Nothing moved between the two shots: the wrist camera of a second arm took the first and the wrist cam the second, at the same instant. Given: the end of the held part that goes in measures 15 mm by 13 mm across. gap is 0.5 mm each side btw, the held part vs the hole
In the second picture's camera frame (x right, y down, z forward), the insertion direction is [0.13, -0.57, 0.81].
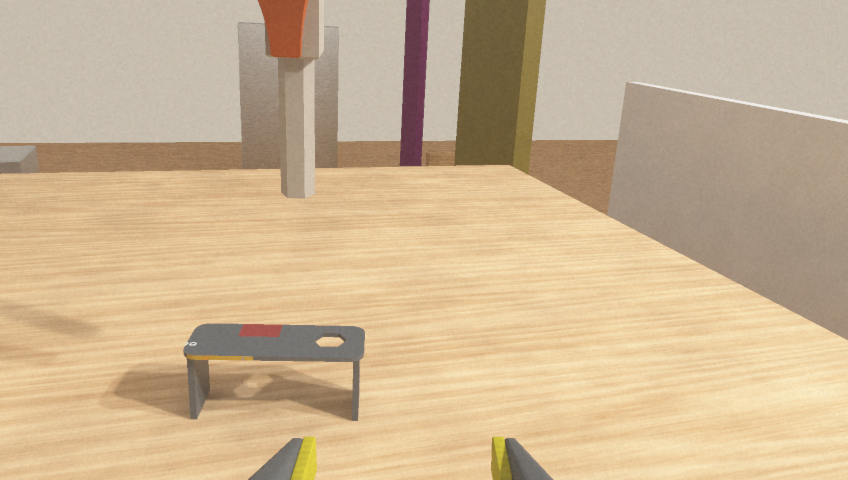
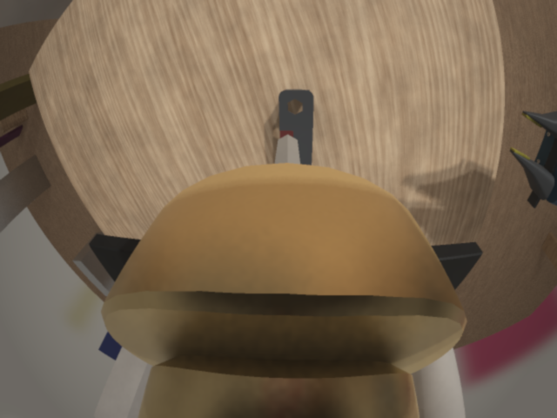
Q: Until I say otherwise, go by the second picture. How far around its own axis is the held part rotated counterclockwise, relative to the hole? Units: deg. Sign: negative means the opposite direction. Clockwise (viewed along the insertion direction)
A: -1
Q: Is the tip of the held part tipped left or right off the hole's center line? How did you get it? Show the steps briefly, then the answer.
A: Tip at (287,144)
20 mm back along its center line: (287,155)
If it were straight, that would be at (284,155)
The difference has a component of 3.0 px right
At about 1.68 px/mm, that's 3.0 / 1.68 = 1.8 mm
Its rear end leans asin(1.8 / 20) = 5° that way, so its tip points left
=> left
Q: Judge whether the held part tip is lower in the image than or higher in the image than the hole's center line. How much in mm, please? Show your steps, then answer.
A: Tip at (287,144), hole at (295,106)
Gap along the axis ≈ 71.8 mm
Pushed straight in, it lands at (294,121)
Its miss has a component of 14.6 px down in the image
Scale that way ≈ 0.99 px/mm
Offset = 14.6 / 0.99 = 14.7 mm
=> lower, 14.7 mm
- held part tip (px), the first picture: (298,193)
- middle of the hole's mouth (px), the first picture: (329,339)
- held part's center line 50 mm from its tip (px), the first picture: (296,80)
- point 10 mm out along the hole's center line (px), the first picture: (330,320)
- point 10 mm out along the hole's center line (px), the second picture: (294,108)
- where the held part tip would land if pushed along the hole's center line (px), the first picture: (298,338)
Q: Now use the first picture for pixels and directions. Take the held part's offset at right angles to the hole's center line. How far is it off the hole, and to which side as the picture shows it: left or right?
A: 14.7 mm to the left
